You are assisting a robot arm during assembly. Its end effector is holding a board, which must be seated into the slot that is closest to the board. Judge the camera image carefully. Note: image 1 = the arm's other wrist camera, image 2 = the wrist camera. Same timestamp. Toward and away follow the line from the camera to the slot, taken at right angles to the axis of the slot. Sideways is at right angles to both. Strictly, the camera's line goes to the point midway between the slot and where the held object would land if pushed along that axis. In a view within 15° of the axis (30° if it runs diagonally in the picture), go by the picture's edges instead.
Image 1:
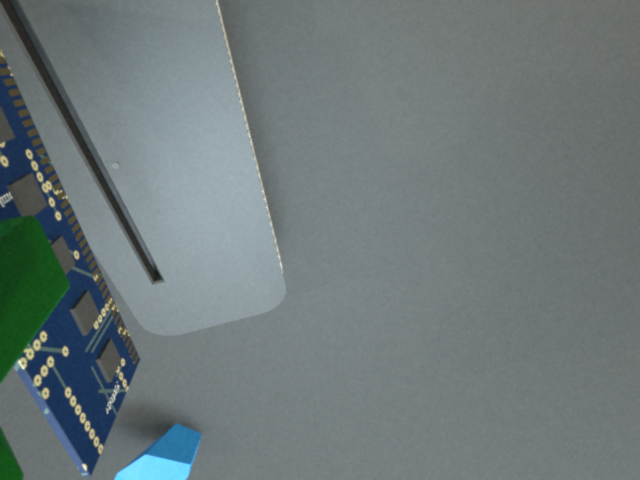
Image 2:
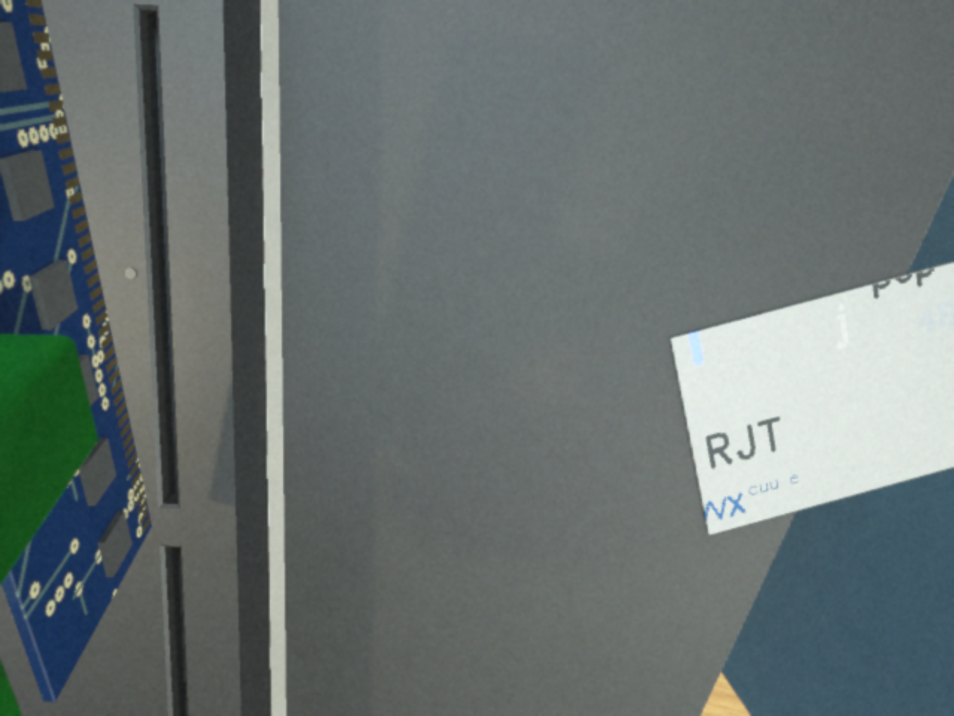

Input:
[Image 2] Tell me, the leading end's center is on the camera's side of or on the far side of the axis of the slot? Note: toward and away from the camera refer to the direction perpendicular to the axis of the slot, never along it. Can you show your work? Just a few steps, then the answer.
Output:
Image 2: leading end at (98,294), slot at (158,274)
Image 1: leading end at (71,212), slot at (97,169)
Let g be the gap along the axis, d the offset away from image 2's camera, and s the offset downward in image 2
s ≈ 2.0 mm
In image 2 it looks 8.6 mm out along the axis: 0.45 g + 0.89 d - 0.01 s = 8.6
In image 1 it looks 11.4 mm out along the axis: 0.53 g - 0.62 d - 0.58 s = 11.4
Solving: g = 22.0 mm, d = -1.4 mm
So: camera's side
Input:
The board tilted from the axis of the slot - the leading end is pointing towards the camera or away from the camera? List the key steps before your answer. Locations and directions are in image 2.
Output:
Leading end at (98,294)
10 mm back along its center line: (66,319)
If it were straight, that would be at (55,300)
The difference has a component of 4.3 px towards the camera
At about 7.1 px/mm, that's 4.3 / 7.1 = 0.6 mm
Its back end leans asin(0.6 / 10) = 3° that way, so its leading end points away from the camera
So: away
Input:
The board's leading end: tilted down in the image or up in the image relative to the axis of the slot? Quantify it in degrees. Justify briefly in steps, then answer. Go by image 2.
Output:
Leading end at (98,294)
10 mm back along its center line: (66,319)
If it were straight, that would be at (55,300)
The difference has a component of 20.3 px down in the image
At about 7.38 px/mm, that's 20.3 / 7.38 = 2.8 mm
Its back end leans asin(2.8 / 10) = 16° that way, so its leading end points up in the image
So: up, 16°
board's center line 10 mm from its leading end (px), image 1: (50,230)
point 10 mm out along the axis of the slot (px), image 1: (91,188)
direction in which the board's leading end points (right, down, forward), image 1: [-0.09, -0.44, 0.90]
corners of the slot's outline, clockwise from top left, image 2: (137,13), (155,14), (176,501), (160,501)
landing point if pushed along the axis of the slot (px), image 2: (168,284)
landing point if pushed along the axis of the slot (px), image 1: (87,165)
